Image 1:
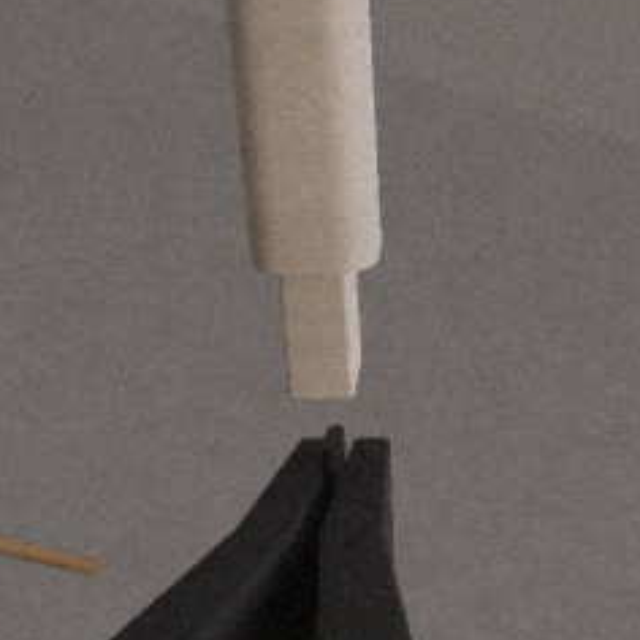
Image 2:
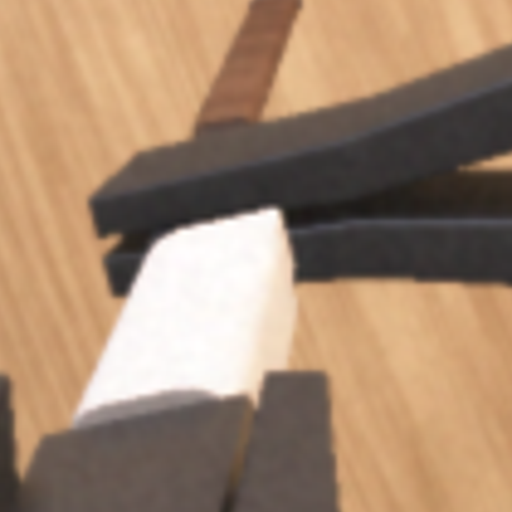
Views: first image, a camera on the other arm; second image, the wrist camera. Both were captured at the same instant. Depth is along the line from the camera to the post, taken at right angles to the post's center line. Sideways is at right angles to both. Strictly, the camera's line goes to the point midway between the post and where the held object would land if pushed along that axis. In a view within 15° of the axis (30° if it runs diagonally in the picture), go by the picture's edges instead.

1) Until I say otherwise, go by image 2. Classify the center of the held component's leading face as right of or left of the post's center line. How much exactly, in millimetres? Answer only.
5 mm right
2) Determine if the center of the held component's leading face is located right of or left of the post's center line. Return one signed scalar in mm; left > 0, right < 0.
-5
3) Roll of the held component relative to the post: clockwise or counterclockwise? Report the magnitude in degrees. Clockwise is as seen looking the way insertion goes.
2 deg counterclockwise
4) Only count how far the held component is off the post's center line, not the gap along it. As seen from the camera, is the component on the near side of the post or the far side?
near
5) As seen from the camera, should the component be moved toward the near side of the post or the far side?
far
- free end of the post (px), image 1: (332, 437)
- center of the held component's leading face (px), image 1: (326, 379)
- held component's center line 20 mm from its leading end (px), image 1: (311, 179)
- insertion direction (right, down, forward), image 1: [0.00, 0.89, 0.45]
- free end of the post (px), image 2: (175, 246)
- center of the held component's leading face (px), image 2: (234, 250)
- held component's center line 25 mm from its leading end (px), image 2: (208, 331)
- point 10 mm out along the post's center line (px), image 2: (163, 274)
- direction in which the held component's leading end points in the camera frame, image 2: [0.00, -0.35, 0.94]
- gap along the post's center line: 10 mm
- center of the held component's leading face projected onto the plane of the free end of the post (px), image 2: (242, 223)
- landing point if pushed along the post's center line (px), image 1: (333, 467)
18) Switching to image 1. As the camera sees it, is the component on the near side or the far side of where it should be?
the near side
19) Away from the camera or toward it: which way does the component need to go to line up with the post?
away
